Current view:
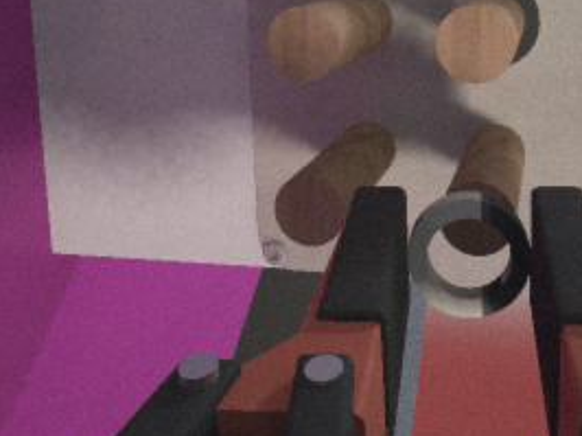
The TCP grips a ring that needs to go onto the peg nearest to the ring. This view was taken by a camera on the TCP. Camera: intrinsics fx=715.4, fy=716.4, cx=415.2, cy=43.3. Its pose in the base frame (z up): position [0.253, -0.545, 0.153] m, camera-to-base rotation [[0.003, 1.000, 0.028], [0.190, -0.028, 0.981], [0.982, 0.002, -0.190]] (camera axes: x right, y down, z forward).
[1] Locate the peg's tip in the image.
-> (476, 219)
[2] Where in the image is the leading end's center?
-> (468, 248)
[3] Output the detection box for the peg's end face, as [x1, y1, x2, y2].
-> [438, 182, 515, 256]
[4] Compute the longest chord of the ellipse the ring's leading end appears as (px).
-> 120 px
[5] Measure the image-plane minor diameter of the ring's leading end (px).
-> 113 px
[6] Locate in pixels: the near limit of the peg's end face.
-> (487, 183)
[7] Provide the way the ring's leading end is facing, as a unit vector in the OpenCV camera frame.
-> [0.07, -0.13, 0.99]
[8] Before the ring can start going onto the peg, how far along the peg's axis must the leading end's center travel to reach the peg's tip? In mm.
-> 5.3 mm
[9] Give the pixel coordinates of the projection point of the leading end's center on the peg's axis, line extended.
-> (474, 229)
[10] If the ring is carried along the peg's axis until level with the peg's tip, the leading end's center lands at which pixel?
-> (471, 238)
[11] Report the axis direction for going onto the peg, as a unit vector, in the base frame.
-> [-0.10, 1.00, 0.00]
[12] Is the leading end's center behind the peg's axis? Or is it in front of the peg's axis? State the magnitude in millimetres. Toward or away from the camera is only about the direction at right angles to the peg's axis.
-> Behind, 4.0 mm
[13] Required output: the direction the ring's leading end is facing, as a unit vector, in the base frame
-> [-0.10, 0.99, -0.12]
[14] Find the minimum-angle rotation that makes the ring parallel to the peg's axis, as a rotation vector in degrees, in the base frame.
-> [7, 1, 0]
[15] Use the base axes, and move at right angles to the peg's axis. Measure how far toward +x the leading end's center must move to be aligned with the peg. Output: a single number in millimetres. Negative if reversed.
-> -3.9
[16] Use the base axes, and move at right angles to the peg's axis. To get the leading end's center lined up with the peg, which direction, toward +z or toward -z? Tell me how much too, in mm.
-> +z, 1.0 mm
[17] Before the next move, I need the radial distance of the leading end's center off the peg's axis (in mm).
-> 4.0 mm
